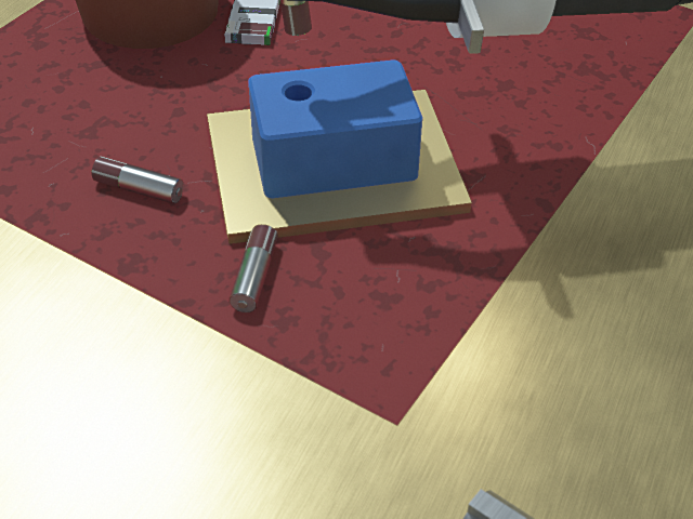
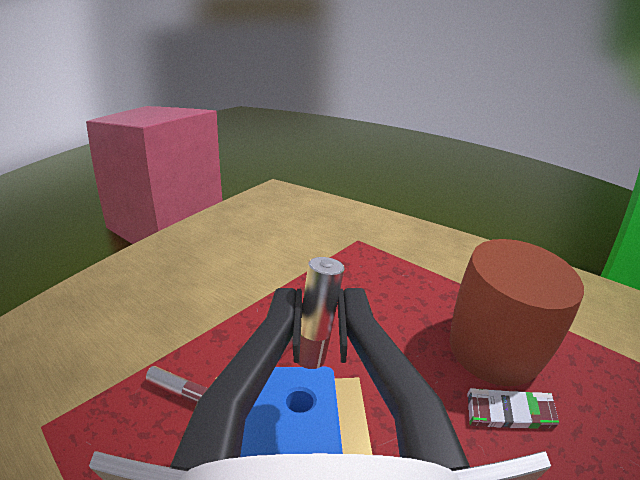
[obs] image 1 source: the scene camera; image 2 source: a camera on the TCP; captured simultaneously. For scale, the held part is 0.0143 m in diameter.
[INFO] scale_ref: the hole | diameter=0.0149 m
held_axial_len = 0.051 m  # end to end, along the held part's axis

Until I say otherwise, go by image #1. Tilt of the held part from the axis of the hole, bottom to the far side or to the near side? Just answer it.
Near side

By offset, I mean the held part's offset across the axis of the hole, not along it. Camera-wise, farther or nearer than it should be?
Farther

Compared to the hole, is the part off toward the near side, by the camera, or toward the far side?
Toward the far side, 5.0 mm.
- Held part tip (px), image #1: (298, 29)
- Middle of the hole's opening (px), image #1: (298, 90)
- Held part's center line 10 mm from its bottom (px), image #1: (295, 11)
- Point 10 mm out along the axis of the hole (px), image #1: (297, 75)
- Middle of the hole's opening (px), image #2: (299, 399)
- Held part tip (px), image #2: (309, 359)
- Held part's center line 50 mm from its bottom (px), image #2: (326, 264)
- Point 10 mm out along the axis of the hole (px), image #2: (299, 388)
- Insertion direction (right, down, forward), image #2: [-0.03, 0.87, 0.49]
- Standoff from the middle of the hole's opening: 35.5 mm
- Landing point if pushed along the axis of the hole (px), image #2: (308, 402)
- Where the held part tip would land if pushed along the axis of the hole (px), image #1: (299, 84)
